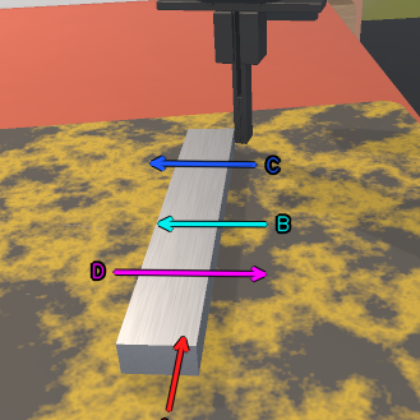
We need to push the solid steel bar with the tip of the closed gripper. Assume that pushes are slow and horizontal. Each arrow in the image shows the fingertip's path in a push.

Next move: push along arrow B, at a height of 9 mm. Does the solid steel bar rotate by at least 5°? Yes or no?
Yes
